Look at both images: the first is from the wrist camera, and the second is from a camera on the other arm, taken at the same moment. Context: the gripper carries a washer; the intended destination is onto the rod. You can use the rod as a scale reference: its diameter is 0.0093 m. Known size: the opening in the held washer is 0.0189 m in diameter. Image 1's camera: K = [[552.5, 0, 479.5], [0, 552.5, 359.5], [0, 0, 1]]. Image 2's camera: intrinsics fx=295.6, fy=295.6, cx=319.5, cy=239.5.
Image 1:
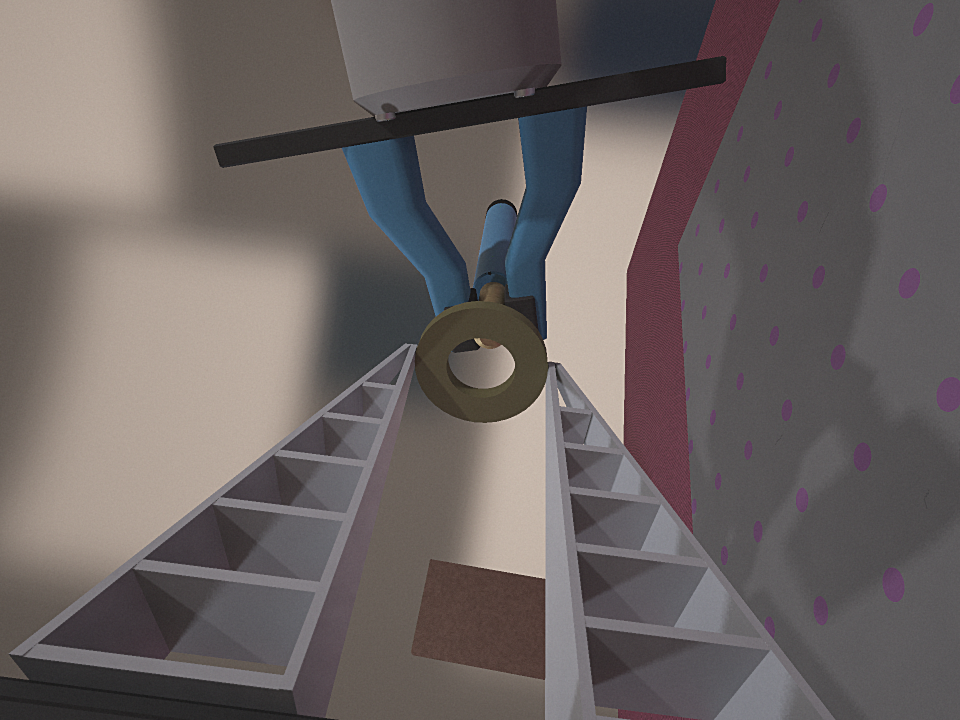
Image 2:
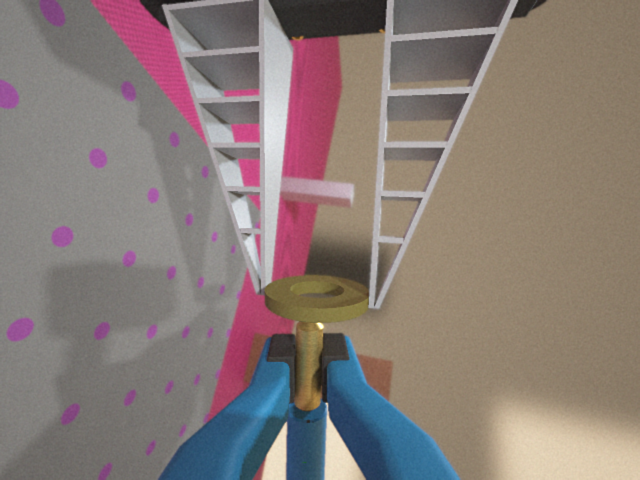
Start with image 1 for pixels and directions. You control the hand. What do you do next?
Move the washer 4.5 mm towards the camera. Then slide it straight on.

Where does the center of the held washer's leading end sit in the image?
[481, 360]

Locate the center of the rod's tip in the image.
[489, 338]

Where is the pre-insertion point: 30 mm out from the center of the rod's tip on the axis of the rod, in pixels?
[483, 397]

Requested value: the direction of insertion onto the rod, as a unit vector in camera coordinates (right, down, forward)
[0.06, -0.50, 0.86]

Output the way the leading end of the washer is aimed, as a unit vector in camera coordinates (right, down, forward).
[0.07, -0.50, 0.86]

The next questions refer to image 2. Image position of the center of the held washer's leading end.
[316, 301]

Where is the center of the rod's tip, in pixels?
[309, 319]

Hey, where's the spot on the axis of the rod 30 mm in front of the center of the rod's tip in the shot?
[312, 232]

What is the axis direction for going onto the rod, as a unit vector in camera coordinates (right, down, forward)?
[-0.03, 0.99, 0.14]

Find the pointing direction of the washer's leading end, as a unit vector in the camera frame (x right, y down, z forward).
[-0.04, 0.99, 0.15]

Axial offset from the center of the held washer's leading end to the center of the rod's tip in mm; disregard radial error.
5.1 mm

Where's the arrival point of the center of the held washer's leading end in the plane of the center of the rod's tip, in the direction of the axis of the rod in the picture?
[316, 315]

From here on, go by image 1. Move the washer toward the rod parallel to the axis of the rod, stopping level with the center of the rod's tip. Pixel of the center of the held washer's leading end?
[483, 351]
